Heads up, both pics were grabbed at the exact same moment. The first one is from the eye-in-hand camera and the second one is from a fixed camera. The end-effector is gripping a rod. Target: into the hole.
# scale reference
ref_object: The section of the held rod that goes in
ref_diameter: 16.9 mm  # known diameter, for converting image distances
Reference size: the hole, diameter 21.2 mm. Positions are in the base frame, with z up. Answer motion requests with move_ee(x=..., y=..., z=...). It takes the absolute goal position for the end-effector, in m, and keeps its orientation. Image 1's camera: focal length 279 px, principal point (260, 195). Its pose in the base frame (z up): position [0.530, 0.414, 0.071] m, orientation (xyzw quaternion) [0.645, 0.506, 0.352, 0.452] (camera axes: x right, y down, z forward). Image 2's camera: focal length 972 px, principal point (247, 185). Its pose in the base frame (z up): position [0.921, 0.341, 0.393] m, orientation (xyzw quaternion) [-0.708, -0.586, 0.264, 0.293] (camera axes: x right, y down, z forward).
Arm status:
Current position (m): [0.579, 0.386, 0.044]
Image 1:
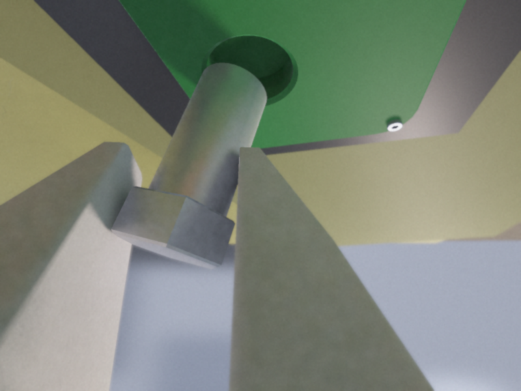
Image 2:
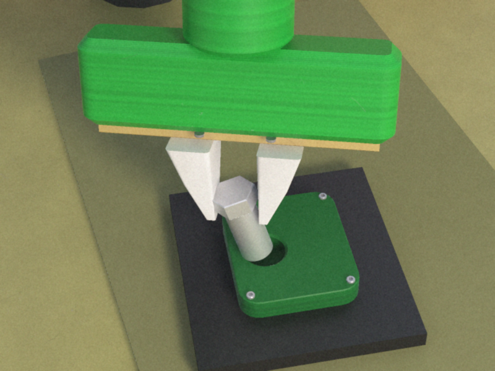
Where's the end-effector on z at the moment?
0.044 m

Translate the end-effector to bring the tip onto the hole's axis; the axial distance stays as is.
move_ee(x=0.578, y=0.390, z=0.044)
